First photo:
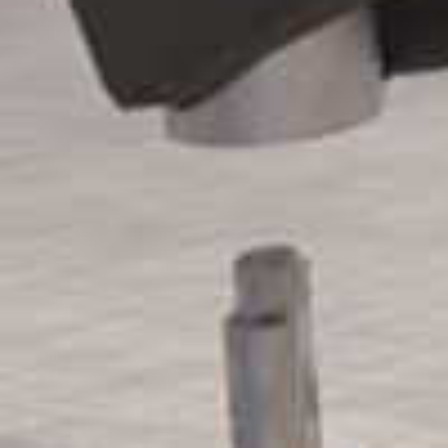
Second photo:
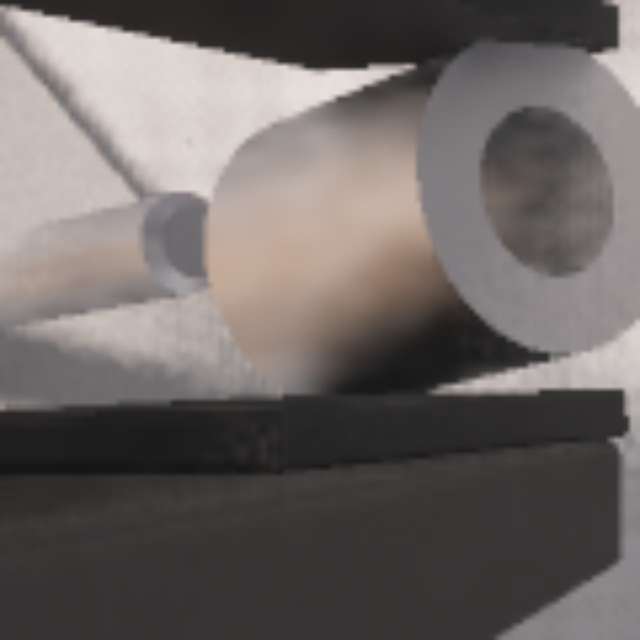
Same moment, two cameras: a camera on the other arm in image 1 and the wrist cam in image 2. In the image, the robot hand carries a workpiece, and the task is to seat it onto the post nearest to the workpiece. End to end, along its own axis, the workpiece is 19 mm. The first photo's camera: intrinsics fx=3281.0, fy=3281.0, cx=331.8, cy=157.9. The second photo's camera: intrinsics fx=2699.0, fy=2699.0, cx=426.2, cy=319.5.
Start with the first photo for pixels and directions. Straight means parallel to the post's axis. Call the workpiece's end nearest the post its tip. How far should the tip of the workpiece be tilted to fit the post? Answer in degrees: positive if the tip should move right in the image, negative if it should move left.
-3°
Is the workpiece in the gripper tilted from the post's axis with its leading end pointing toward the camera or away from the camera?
Away
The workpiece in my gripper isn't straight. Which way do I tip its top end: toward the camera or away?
Away from the camera.
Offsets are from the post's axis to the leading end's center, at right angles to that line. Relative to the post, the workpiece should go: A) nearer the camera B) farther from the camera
A
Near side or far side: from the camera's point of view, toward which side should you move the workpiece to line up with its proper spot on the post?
Near side
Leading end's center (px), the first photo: (275, 122)
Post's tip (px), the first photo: (262, 308)
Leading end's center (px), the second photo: (327, 262)
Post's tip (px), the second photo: (193, 241)
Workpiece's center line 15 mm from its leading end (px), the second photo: (498, 207)
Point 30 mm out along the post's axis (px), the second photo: (517, 172)
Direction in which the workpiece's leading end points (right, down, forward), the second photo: [-0.61, 0.17, 0.78]
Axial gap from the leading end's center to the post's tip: 13.6 mm
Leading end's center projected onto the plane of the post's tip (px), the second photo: (193, 287)
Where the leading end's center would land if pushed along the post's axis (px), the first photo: (289, 301)
